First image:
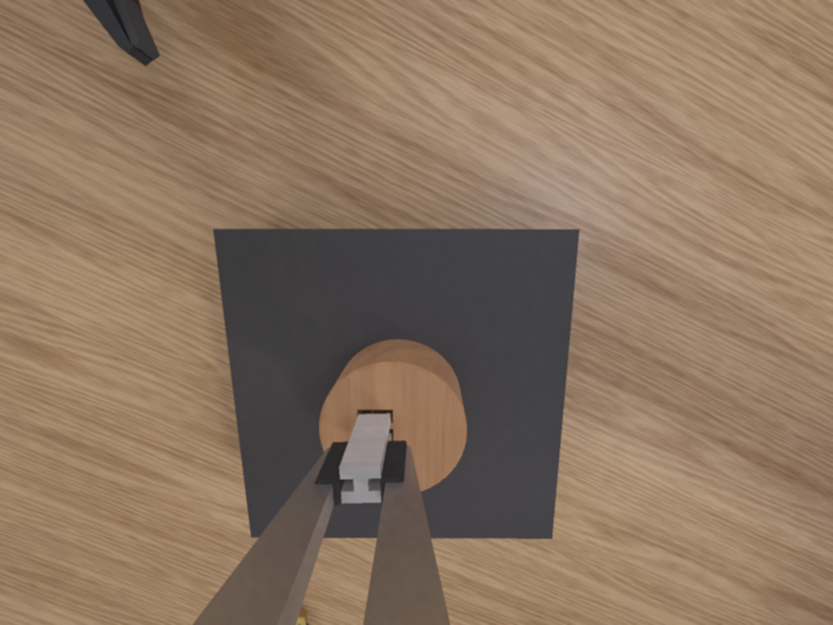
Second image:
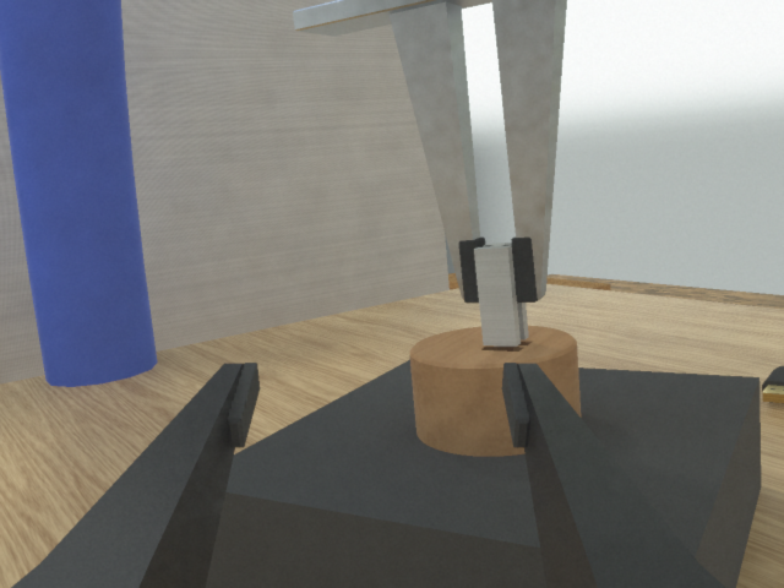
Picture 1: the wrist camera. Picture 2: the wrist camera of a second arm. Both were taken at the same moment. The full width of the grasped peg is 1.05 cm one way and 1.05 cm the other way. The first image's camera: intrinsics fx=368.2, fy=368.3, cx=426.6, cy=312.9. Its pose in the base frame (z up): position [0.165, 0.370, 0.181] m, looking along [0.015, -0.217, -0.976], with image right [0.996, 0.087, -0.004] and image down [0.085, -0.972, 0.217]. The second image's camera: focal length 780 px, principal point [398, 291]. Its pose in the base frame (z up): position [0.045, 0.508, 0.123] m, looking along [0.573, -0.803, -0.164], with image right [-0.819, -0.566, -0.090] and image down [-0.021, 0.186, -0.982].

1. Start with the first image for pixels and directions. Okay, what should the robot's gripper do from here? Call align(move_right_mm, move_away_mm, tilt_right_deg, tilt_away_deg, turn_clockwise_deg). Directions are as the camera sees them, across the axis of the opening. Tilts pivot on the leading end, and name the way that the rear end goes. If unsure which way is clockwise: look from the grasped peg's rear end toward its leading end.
align(0.0, -0.1, -1, 1, 1)

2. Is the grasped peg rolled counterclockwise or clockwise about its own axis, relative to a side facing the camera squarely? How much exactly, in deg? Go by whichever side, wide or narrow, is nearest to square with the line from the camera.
counterclockwise, 15°
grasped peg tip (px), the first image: [375, 428]
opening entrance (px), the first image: [375, 426]
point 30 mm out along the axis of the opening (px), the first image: [359, 485]
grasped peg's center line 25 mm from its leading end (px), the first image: [363, 475]
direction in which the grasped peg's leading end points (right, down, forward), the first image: [-0.01, -0.20, 0.98]
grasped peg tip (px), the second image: [506, 341]
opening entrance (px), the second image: [506, 345]
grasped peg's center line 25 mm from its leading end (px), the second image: [498, 259]
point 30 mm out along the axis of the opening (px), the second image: [499, 246]
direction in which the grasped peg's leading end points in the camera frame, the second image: [0.11, 0.98, 0.17]
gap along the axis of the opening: 1.3 mm
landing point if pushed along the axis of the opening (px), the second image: [506, 345]
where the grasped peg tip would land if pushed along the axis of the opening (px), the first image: [375, 426]
